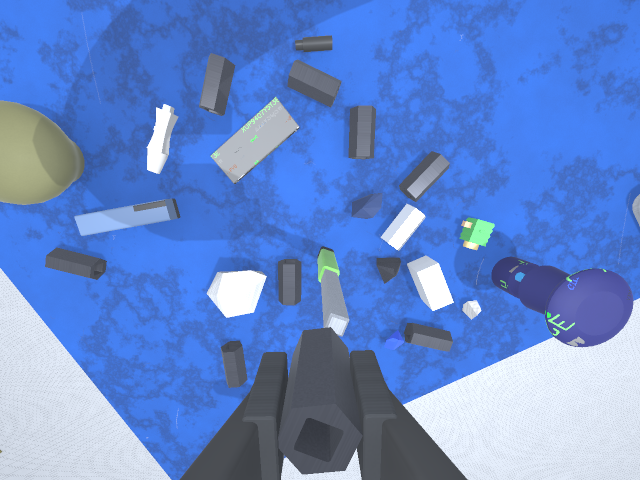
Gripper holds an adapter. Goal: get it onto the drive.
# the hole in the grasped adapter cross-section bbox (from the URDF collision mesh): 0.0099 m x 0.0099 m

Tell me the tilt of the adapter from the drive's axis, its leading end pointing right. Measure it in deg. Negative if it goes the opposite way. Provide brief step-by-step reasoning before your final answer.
Leading end at x=320, y=350
30 mm back along its center line: x=319, y=411
If it were straight, that would be at x=322, y=415
The difference has a component of 2.8 px left
At about 3.57 px/mm, that's 2.8 / 3.57 = 0.8 mm
Its tail end leans asin(0.8 / 30) = 2° that way, so its leading end points right
Answer: +2

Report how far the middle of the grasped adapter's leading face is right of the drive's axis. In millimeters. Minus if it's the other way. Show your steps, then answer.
Leading end at x=320, y=350, drive at x=336, y=326
Gap along the axis ≈ 18.5 mm
Pushed straight on, it lands at x=319, y=326
Its miss has a component of 17.1 px left
Scale that way ≈ 2.18 px/mm
Offset = 17.1 / 2.18 = 7.8 mm
Answer: -7.8

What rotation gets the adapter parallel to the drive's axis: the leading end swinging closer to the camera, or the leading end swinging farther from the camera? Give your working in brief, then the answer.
If it were straight, the adapter would be seen about 34° from end-on
It's seen about 31° from end-on
Its tail end leans 34 - 31 = 3° closer to the camera, so its leading end points farther from the camera
Answer: Closer

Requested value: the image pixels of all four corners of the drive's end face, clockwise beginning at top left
x=331, y=316, x=347, y=321, x=341, y=336, x=325, y=330

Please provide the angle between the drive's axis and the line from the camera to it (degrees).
30°

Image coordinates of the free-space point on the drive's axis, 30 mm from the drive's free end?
x=343, y=370

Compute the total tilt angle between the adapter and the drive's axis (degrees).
3°
